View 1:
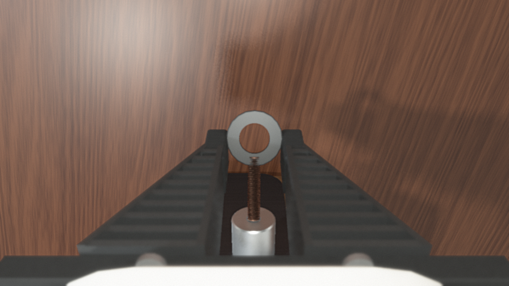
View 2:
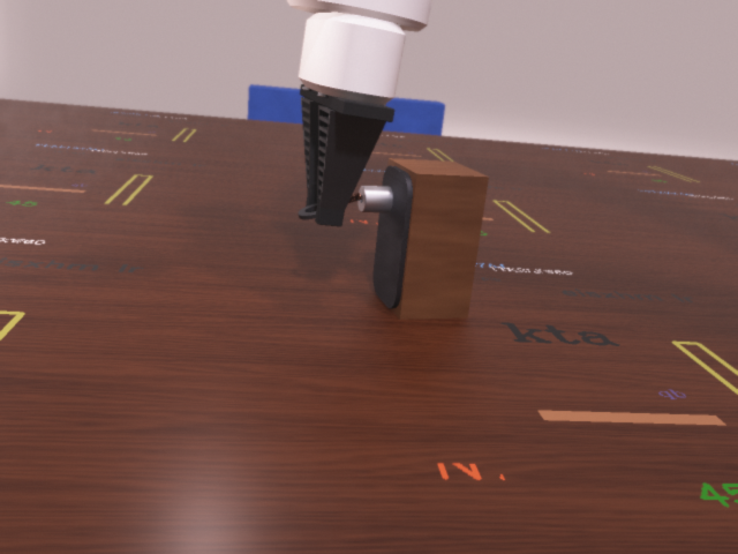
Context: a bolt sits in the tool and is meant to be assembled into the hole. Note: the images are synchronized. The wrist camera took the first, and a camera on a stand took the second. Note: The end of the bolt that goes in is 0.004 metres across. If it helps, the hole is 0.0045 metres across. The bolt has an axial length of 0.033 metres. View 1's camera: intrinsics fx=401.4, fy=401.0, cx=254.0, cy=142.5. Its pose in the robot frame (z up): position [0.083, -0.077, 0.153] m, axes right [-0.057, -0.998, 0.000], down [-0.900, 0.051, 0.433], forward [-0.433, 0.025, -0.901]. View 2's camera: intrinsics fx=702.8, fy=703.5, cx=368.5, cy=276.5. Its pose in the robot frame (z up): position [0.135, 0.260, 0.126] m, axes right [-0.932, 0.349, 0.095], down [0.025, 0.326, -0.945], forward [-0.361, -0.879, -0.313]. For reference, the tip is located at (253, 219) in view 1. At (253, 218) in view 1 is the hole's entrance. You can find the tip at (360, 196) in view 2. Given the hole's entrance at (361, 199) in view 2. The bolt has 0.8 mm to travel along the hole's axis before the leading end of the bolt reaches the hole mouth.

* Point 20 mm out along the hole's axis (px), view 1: (253, 161)
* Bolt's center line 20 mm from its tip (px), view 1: (254, 154)
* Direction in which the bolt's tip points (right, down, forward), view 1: [-0.01, 0.99, 0.10]
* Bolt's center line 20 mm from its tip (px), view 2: (323, 207)
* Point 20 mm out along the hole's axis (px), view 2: (323, 197)
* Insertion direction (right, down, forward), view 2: [0.95, -0.01, 0.31]
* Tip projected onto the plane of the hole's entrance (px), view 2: (361, 196)
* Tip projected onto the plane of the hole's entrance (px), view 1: (253, 221)

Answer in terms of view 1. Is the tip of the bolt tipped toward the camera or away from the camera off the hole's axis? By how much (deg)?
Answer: 20 deg toward

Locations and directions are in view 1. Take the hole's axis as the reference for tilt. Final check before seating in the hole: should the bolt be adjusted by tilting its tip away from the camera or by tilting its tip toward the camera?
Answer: It should be adjusted by tilting its tip 20° away from the camera.

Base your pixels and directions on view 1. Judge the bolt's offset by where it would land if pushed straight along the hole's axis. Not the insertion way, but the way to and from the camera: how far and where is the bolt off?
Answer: 1 mm too close to the camera

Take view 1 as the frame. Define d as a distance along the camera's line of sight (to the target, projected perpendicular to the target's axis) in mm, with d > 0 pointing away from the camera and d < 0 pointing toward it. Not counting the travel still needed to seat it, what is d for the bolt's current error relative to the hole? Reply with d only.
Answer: -1

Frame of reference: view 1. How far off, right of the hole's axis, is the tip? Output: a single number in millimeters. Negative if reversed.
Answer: 0

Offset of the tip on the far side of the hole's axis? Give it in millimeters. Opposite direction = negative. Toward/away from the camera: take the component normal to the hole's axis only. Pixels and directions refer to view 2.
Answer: 0
